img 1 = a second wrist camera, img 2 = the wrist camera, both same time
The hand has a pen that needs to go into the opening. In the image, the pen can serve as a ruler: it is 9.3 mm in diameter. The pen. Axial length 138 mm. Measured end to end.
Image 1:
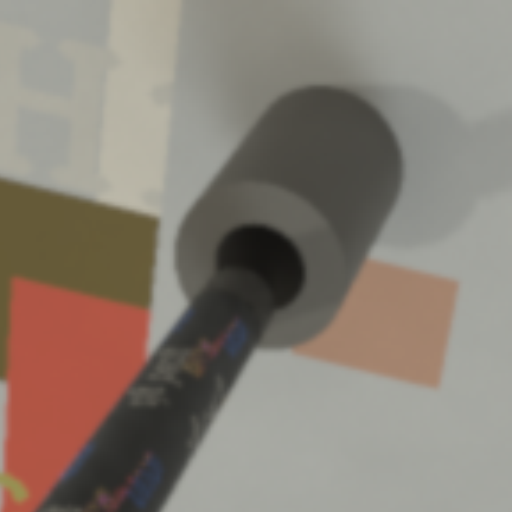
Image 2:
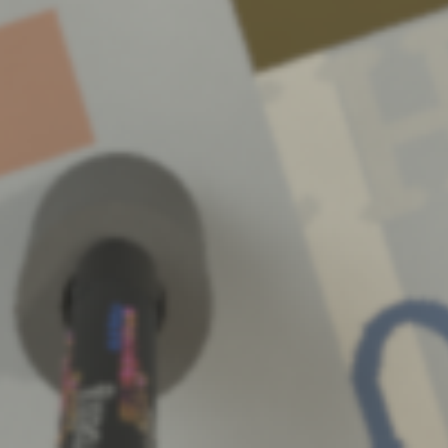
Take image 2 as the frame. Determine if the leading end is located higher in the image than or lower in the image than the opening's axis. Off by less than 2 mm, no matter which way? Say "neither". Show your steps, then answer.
Leading end at x=116, y=275, opening at x=113, y=305
Gap along the axis ≈ 3.8 mm
Pushed straight in, it lands at x=116, y=269
Its miss has a component of 36.3 px toward the top of the picture
Scale that way ≈ 9.35 px/mm
Offset = 36.3 / 9.35 = 3.9 mm
=> Higher
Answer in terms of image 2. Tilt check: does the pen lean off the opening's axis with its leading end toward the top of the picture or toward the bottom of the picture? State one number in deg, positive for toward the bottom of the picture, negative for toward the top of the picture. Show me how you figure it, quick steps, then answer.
Leading end at x=116, y=275
30 mm back along its center line: x=109, y=390
If it were straight, that would be at x=113, y=333
The difference has a component of 58.2 px toward the bottom of the picture
At about 10.66 px/mm, that's 58.2 / 10.66 = 5.5 mm
Its back end leans asin(5.5 / 30) = 11° that way, so its leading end points toward the top of the picture
=> -11
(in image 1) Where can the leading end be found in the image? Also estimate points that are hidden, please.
x=238, y=302
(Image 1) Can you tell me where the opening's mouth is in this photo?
x=260, y=268
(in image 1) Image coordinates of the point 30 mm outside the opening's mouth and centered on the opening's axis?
x=197, y=365
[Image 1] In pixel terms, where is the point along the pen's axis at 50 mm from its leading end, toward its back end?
x=161, y=419
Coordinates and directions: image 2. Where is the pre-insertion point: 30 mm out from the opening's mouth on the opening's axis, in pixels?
x=110, y=366
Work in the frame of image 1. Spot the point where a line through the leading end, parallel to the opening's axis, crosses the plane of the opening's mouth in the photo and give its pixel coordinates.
x=245, y=291
